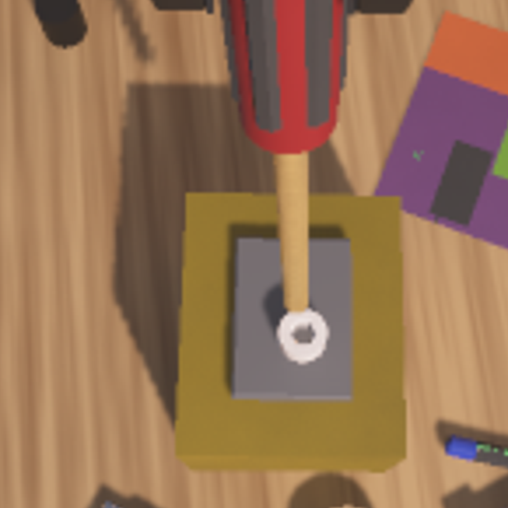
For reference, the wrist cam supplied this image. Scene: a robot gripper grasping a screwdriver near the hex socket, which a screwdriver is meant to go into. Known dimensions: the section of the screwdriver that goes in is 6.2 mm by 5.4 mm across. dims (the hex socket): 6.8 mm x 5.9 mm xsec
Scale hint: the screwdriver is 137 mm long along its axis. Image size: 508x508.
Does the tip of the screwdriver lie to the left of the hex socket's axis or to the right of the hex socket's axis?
left

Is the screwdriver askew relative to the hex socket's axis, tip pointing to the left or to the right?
right

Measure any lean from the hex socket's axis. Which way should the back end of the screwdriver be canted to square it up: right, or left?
It should be canted right.

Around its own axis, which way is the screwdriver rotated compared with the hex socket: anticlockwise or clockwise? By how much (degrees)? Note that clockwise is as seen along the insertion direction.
Unclear from this view: probably between 26° clockwise and 12° anticlockwise. I'd look again from closer, or from another side.

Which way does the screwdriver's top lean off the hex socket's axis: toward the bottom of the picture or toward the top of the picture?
up

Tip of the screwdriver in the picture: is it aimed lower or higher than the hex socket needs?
lower

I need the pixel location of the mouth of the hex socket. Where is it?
(303, 332)

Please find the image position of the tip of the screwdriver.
(296, 304)

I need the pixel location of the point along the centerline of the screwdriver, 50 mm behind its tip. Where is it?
(292, 200)

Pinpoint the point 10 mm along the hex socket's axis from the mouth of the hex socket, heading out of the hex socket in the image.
(304, 324)

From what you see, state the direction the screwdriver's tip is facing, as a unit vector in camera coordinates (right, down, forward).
[0.01, 0.42, 0.91]

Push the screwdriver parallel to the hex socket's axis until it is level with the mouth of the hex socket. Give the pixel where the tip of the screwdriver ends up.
(294, 332)
